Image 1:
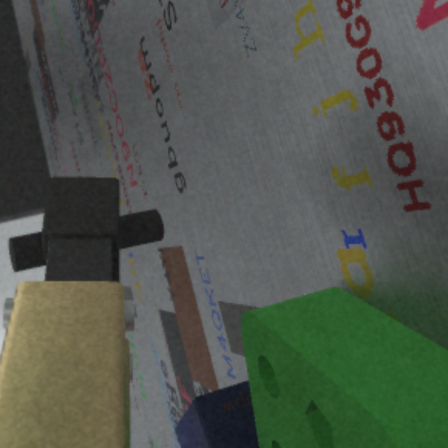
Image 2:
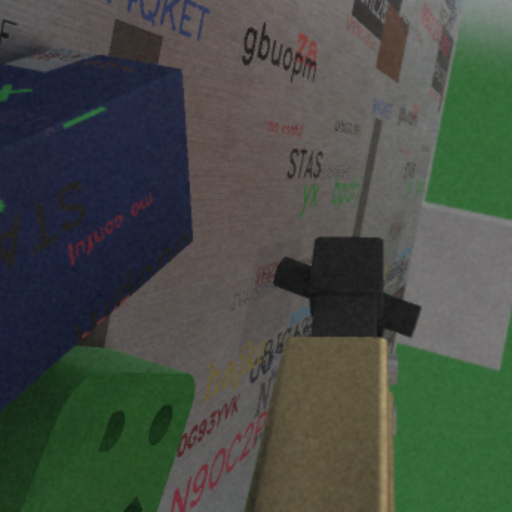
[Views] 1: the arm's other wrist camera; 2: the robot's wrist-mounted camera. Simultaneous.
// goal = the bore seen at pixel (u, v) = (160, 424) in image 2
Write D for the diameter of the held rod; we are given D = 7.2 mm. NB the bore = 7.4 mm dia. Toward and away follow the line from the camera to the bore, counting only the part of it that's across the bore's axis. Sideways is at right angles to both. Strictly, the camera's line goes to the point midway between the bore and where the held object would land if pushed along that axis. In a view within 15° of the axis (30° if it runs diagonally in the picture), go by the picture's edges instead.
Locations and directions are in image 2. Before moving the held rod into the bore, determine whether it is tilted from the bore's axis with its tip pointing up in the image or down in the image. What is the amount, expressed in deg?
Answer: up, 5.1 deg
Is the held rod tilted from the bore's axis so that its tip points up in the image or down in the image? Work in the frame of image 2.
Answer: up
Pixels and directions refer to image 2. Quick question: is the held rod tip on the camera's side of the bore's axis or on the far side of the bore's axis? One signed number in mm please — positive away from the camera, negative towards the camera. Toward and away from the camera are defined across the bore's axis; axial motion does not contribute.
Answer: 18.8
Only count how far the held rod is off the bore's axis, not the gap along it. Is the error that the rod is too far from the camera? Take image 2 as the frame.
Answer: Yes
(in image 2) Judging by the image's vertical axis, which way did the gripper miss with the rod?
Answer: Up
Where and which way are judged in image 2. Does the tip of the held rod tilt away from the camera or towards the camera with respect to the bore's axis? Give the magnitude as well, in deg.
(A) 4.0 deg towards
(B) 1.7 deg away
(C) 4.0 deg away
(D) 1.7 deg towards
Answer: A
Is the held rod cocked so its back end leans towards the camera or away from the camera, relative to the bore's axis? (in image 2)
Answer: away
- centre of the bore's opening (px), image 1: [268, 376]
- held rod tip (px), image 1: [157, 224]
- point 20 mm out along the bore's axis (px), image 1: [163, 409]
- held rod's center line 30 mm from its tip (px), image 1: [27, 251]
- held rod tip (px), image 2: [280, 271]
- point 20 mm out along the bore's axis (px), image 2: [257, 458]
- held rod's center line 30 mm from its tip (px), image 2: [402, 316]
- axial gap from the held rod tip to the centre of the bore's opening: 6.0 mm
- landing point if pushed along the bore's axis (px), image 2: [257, 265]
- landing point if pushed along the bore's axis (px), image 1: [182, 218]
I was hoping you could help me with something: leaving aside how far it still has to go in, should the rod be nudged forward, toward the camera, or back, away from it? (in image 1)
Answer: forward
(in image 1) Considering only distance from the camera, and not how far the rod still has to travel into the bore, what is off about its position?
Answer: It is too far from the camera
